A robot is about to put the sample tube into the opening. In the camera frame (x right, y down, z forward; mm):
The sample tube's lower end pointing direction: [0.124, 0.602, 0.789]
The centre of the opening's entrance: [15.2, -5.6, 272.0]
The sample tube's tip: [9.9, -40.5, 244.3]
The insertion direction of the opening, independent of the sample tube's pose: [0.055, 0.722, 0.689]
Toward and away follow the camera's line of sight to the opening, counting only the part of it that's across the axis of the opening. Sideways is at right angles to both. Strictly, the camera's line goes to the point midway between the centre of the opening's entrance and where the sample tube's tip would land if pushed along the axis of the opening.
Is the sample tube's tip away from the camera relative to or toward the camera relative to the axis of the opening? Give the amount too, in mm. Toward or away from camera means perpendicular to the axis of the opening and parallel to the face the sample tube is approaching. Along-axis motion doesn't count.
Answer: away, 4.0 mm
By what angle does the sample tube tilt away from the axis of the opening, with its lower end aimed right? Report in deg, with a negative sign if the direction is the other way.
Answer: +4
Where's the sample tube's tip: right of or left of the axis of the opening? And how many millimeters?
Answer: left, 3.0 mm
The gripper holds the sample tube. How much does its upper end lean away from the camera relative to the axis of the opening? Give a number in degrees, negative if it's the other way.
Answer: -9
